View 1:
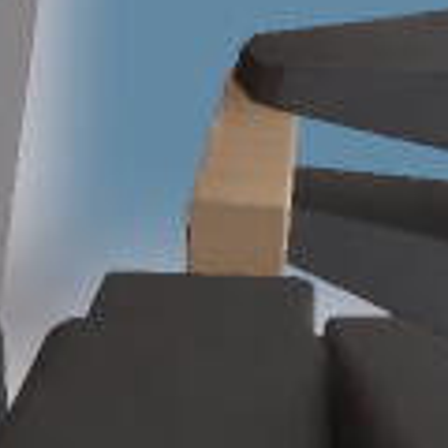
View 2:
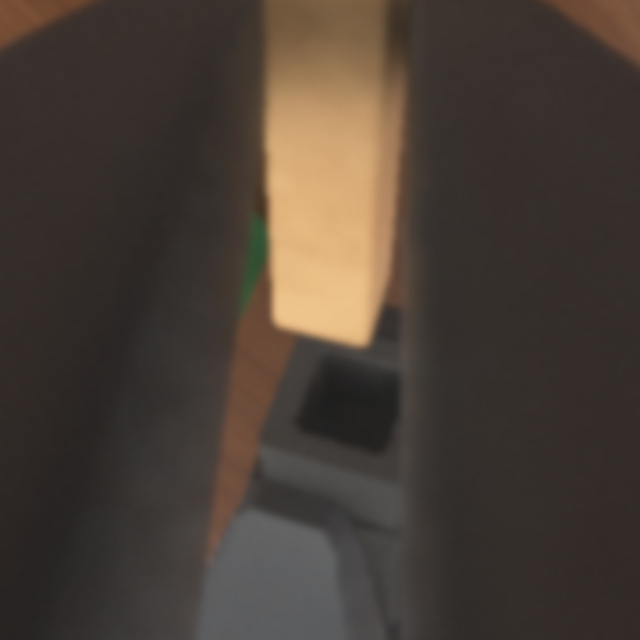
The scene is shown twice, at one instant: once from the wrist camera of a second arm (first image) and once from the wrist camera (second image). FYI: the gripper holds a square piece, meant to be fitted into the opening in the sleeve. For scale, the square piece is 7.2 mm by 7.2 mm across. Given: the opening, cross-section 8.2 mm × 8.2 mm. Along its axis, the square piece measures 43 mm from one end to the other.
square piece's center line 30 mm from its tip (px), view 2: (338, 37)
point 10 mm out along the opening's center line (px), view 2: (355, 346)
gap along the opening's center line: 17.5 mm
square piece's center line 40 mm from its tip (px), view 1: (261, 110)

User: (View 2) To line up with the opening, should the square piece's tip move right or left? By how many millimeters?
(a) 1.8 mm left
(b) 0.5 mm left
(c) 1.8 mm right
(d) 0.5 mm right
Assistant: c

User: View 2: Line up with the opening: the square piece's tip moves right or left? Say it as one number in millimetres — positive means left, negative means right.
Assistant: -1.8
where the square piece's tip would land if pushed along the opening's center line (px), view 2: (332, 396)
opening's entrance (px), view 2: (353, 399)
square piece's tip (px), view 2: (332, 297)

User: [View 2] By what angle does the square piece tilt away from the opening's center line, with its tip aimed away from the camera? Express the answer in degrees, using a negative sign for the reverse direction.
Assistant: -1
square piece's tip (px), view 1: (235, 249)

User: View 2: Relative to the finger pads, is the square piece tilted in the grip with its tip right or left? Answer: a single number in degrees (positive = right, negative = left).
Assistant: -1

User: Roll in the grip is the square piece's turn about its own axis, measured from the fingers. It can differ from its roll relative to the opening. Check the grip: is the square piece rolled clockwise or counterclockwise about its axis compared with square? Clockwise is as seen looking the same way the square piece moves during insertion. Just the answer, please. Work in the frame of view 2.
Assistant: clockwise
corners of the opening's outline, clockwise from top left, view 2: (322, 346), (413, 372), (385, 454), (292, 426)
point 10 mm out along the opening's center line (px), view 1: (222, 311)
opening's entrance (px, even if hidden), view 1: (207, 372)
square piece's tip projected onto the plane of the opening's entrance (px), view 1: (211, 345)
